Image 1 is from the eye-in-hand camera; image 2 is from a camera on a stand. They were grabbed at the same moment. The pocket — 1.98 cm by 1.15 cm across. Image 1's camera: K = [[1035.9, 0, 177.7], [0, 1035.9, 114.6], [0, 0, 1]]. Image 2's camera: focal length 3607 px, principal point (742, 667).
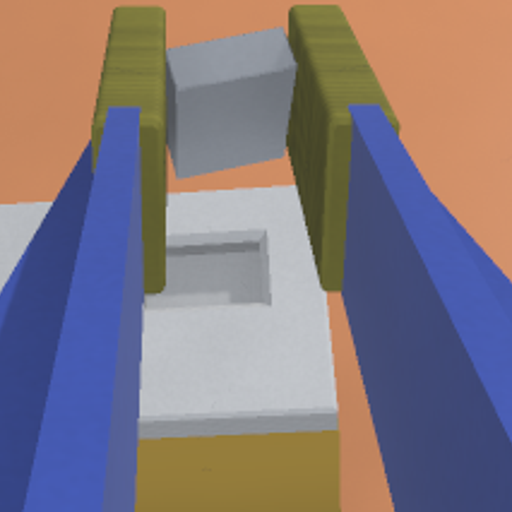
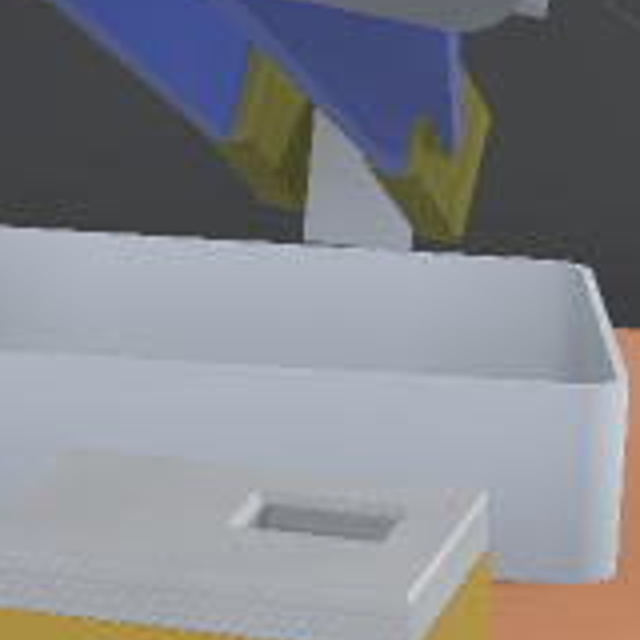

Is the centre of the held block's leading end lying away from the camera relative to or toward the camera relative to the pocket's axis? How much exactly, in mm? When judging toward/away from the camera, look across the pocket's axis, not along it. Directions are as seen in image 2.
Toward, 6.7 mm

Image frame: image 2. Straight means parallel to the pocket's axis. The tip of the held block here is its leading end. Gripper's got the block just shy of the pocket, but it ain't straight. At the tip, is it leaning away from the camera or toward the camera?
Away

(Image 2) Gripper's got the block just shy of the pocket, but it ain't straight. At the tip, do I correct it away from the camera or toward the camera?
Toward

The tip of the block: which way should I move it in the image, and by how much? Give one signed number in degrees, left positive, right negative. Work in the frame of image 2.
-5°

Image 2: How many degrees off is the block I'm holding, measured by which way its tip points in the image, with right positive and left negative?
-5°

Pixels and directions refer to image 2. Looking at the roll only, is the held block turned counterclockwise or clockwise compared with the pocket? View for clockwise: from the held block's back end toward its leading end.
Counterclockwise

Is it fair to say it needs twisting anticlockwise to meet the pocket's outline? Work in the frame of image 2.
No

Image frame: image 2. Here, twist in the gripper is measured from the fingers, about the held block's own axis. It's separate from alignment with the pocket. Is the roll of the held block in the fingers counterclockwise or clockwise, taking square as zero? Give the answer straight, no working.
Counterclockwise
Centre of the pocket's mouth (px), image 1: (201, 270)
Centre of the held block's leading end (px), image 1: (224, 149)
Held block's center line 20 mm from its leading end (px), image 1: (230, 58)
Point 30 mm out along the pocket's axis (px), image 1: (181, 174)
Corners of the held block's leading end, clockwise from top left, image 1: (166, 141), (270, 120), (284, 158), (177, 180)
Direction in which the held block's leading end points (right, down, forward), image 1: [0.01, 0.55, 0.83]
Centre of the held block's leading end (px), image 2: (358, 239)
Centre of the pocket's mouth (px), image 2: (319, 515)
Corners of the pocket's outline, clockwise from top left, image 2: (264, 493), (398, 508), (375, 538), (239, 522)
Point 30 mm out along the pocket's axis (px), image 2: (318, 312)
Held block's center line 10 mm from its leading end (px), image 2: (365, 169)
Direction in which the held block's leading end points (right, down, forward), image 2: [-0.14, 0.87, 0.46]
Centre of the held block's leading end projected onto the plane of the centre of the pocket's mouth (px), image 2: (358, 533)
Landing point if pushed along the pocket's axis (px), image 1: (245, 294)

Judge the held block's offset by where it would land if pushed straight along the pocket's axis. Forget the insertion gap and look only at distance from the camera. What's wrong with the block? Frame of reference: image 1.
Too close to the camera.
